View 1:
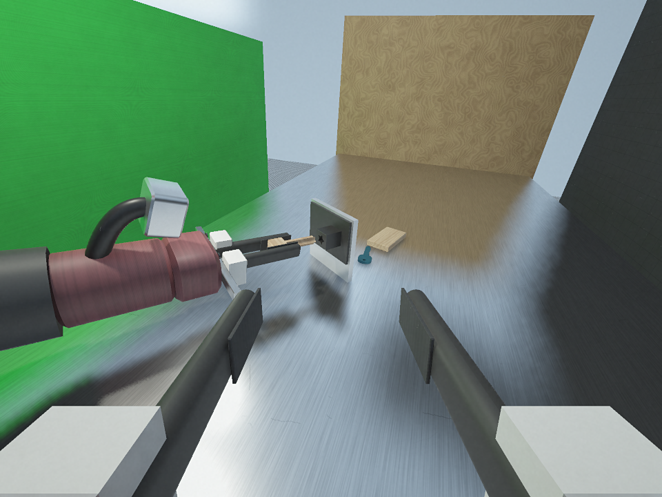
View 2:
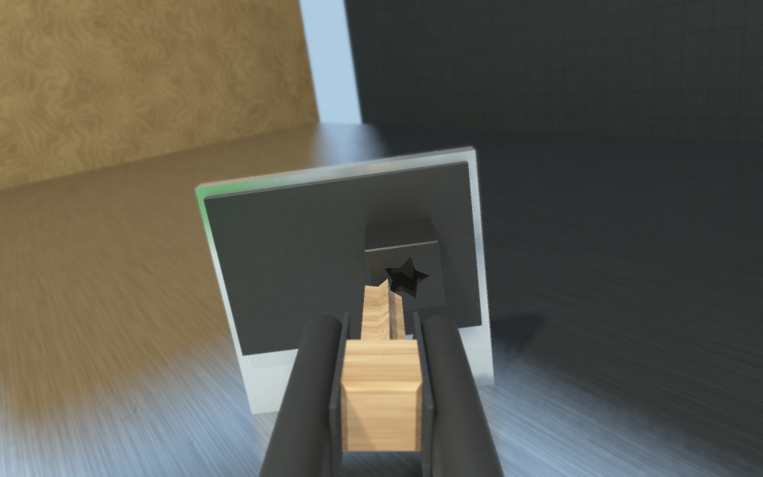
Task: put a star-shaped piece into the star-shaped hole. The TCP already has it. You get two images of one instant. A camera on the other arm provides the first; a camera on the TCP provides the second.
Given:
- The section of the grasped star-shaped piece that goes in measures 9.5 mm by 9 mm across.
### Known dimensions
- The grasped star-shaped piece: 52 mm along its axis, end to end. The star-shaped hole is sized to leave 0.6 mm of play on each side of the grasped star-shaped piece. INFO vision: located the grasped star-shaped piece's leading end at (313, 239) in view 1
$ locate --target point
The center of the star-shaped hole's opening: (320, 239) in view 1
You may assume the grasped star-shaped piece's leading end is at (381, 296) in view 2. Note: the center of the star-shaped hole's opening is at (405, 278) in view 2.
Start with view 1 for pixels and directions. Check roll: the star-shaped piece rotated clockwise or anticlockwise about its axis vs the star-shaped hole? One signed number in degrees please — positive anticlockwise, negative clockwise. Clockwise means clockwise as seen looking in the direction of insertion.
-8
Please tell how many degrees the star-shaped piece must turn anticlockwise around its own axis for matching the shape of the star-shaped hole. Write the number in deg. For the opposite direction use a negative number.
8
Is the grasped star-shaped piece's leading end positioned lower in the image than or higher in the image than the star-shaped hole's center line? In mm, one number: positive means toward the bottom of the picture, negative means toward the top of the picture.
-2
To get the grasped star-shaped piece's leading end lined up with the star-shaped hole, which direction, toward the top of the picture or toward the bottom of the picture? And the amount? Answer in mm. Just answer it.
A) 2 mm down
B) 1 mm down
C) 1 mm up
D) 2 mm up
A
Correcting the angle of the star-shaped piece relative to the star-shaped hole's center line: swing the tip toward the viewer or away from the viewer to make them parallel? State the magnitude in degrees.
Toward, 2°
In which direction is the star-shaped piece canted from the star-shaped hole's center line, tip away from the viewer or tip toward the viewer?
Away
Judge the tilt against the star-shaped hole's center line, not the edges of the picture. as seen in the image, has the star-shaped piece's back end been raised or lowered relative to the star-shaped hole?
it's been raised.
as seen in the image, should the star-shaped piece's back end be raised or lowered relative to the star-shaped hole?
it should be lowered.
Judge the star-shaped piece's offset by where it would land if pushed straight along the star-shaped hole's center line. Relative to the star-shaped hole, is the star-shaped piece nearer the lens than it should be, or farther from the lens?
Farther
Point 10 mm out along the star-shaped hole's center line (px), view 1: (313, 241)
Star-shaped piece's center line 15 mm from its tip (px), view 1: (301, 242)
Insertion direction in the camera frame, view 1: [0.80, -0.24, 0.55]
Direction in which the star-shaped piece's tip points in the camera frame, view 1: [0.80, -0.18, 0.57]
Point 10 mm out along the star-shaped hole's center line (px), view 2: (408, 295)
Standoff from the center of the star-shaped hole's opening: 5 mm
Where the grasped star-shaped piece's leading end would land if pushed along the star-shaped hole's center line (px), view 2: (381, 288)
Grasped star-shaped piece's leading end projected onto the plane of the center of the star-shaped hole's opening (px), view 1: (317, 238)
